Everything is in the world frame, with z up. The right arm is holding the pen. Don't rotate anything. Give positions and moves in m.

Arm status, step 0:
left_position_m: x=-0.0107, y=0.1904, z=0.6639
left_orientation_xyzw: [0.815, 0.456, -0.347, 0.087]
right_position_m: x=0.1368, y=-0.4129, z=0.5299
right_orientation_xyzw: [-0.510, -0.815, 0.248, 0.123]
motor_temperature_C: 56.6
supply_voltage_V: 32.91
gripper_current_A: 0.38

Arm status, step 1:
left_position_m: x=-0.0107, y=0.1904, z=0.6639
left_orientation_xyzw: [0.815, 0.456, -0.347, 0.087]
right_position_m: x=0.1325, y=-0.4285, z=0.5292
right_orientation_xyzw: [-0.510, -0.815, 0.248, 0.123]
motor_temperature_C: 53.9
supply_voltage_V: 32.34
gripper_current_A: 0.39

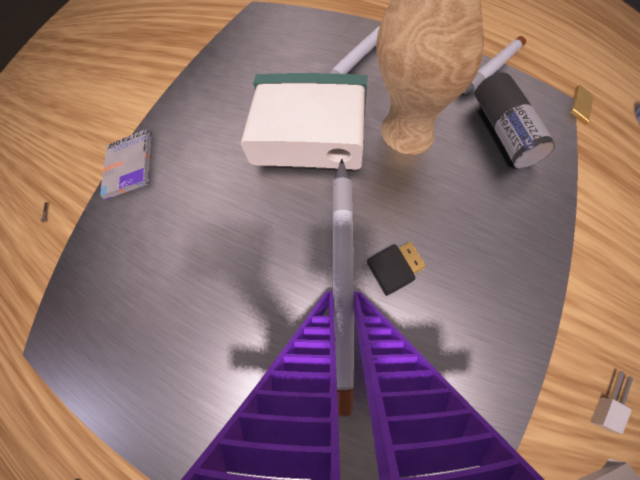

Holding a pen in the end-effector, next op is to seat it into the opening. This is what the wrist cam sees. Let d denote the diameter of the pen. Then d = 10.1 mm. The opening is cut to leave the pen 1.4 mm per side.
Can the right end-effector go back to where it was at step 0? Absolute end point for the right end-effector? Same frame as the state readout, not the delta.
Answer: x=0.1368, y=-0.4129, z=0.5299
